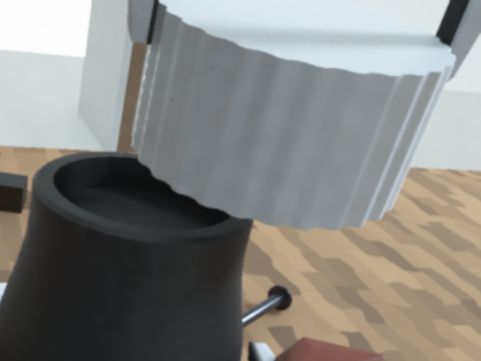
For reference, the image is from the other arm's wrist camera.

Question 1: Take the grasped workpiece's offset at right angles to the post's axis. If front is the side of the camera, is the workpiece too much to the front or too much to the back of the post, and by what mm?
Too much to the front, 1 mm.
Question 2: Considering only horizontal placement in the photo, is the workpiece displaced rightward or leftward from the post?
It's displaced rightward.
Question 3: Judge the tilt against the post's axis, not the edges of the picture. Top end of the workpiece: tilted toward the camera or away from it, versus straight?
Toward
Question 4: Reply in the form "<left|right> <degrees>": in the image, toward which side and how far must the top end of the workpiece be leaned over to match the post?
left 2
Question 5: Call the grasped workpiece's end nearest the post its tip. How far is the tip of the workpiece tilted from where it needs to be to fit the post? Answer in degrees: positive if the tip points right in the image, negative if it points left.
-2°
